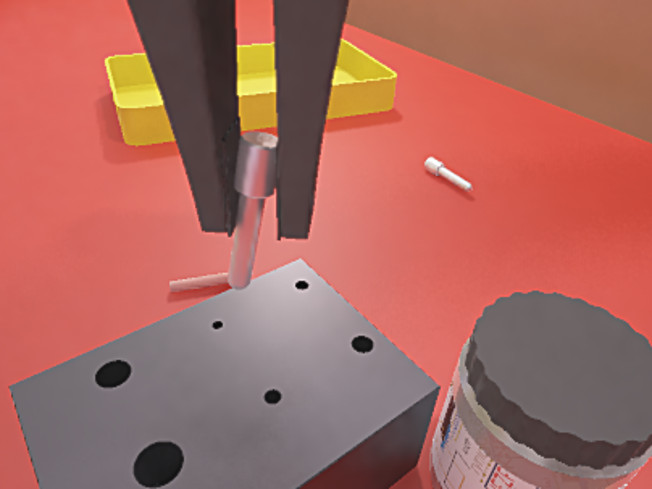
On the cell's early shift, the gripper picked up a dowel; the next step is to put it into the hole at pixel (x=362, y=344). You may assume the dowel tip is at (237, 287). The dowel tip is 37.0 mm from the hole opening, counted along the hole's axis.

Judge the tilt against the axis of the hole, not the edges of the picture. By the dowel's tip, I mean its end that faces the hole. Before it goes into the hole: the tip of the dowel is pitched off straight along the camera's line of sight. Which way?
Toward the lens
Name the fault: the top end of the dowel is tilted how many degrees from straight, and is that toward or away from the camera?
6 degrees away from the camera
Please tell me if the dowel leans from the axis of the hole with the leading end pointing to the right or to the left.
left
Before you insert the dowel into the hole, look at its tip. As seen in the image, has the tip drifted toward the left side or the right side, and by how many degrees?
The left side, 11 degrees
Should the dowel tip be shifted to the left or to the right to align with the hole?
right
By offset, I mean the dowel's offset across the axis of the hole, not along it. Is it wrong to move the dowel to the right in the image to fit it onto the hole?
No
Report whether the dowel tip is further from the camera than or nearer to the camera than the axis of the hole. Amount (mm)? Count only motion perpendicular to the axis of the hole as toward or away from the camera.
nearer, 12.6 mm
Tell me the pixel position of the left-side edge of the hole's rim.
(351, 344)
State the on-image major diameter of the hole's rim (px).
23 px
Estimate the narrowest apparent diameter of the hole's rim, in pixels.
17 px
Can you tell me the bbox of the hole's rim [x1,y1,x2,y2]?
[351, 335, 373, 353]
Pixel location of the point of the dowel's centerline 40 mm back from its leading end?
(260, 150)
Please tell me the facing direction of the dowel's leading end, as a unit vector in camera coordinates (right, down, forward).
[-0.22, 0.83, 0.51]
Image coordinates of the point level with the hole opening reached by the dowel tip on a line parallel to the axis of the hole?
(246, 372)
